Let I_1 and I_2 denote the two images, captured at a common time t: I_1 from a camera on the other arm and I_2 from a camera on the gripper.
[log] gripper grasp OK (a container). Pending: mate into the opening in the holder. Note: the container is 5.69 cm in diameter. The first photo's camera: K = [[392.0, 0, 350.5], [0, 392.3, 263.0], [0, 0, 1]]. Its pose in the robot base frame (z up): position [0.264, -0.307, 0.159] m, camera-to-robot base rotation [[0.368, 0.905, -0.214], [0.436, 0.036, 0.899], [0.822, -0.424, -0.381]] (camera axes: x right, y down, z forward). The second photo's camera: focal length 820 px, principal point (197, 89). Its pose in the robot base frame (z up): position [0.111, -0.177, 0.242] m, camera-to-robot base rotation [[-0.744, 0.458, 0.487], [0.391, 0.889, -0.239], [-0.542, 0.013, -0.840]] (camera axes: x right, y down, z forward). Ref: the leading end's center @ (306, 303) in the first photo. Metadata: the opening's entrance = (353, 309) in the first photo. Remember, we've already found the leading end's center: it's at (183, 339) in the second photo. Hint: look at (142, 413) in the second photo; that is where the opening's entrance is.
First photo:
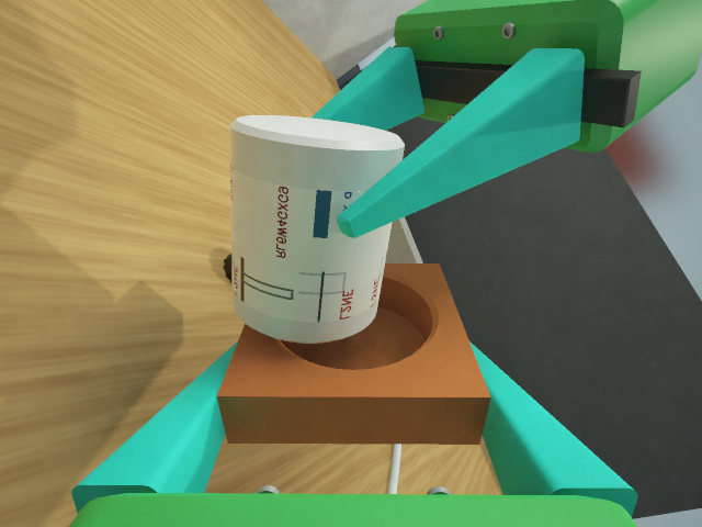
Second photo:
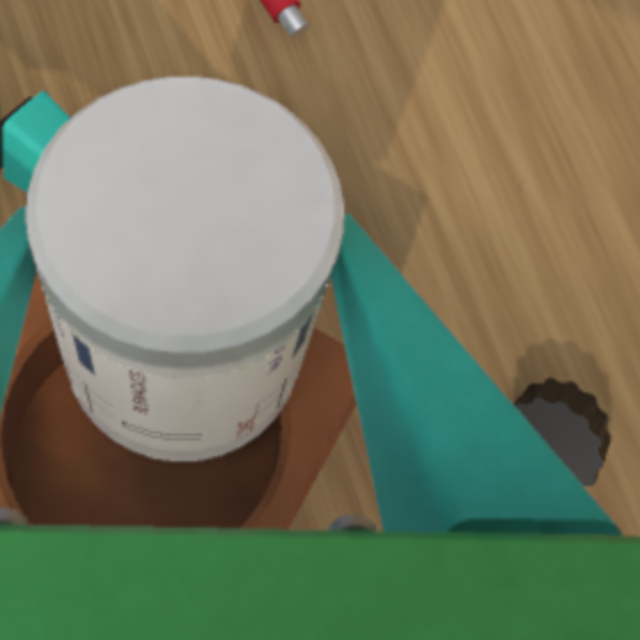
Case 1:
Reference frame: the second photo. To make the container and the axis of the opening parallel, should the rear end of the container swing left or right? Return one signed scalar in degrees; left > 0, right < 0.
-0.5
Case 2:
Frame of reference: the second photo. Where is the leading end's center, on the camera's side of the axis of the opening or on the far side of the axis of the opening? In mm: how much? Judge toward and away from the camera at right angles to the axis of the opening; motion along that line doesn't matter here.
16.3 mm to the far side
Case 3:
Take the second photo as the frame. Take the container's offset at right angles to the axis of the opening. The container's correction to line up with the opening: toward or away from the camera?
Toward
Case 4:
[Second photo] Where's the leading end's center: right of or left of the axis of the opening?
Right
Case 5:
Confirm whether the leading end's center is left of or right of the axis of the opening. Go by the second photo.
Right
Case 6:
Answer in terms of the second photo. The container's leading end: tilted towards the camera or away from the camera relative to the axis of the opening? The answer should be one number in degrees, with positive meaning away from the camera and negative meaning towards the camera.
7.9
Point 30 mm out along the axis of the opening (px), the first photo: (353, 243)
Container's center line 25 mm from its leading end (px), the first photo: (310, 246)
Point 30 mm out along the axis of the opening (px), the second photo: (139, 346)
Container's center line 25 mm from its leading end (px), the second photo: (183, 294)
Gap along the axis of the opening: 4.1 mm
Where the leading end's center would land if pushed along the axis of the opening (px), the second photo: (182, 347)
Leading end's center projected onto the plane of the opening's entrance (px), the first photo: (306, 311)
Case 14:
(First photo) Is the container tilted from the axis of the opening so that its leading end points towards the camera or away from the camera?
Towards
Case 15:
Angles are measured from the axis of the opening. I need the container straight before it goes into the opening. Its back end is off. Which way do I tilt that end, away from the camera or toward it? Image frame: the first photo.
Toward the camera.
